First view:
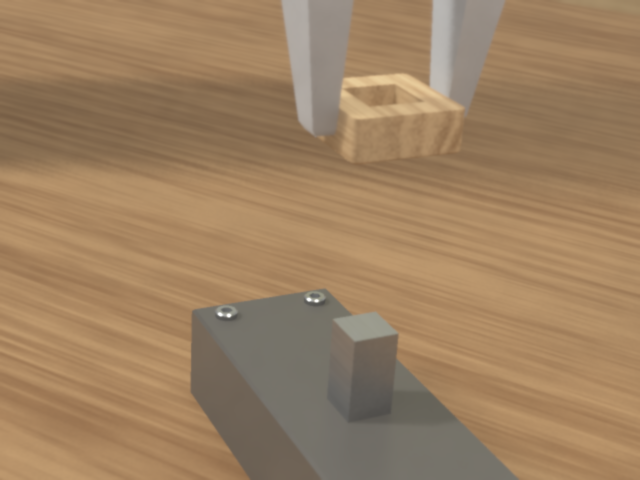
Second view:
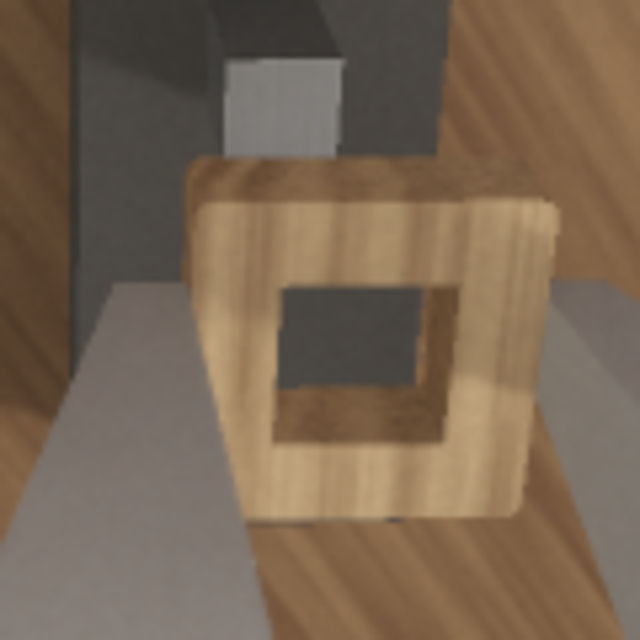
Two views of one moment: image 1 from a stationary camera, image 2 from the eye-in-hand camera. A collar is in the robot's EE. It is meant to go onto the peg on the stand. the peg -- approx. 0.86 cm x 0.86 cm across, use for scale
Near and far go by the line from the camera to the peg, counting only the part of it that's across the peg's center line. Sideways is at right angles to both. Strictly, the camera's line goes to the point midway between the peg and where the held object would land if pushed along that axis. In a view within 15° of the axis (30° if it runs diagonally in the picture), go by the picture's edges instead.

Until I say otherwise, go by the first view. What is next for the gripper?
It's lined up and straight, so guide it straight on.
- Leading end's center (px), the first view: (379, 138)
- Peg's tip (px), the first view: (365, 326)
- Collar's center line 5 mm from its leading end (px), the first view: (381, 109)
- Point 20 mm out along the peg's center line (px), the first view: (374, 221)
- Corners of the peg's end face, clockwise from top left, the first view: (332, 319), (375, 311), (398, 333), (354, 341)
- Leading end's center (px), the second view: (346, 313)
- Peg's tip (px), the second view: (281, 115)
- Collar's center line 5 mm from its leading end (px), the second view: (358, 348)
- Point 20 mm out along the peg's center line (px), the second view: (314, 214)
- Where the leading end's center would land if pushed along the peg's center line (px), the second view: (283, 122)
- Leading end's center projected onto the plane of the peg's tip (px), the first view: (363, 325)
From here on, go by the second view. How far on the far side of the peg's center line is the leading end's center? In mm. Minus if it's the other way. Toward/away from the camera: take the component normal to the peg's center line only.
+1
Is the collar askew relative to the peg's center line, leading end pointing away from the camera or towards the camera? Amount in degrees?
0°
